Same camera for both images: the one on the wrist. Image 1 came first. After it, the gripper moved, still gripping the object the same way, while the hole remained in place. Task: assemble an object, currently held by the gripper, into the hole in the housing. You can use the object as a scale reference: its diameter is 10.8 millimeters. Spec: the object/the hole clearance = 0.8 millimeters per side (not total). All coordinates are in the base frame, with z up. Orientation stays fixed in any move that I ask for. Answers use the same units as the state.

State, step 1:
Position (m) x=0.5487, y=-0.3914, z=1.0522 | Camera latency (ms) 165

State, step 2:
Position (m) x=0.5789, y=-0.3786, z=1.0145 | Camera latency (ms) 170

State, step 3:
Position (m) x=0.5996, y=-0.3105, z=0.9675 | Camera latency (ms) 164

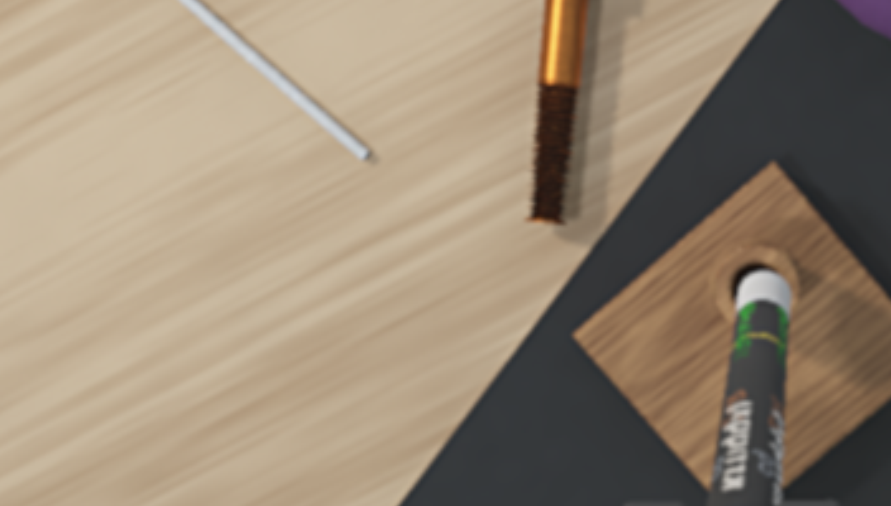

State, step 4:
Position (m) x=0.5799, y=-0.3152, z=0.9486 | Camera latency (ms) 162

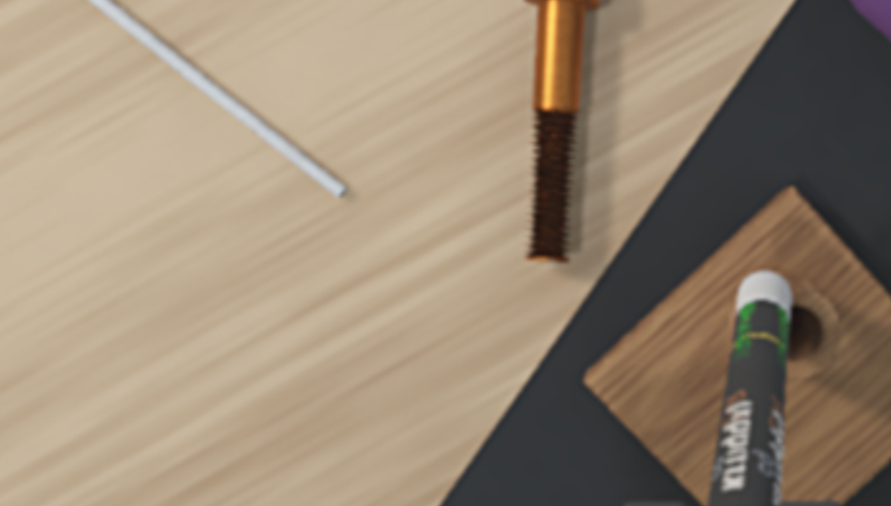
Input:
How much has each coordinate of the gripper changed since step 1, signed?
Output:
x=0.0312, y=0.0762, z=-0.1036
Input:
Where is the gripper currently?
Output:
x=0.5799, y=-0.3152, z=0.9486
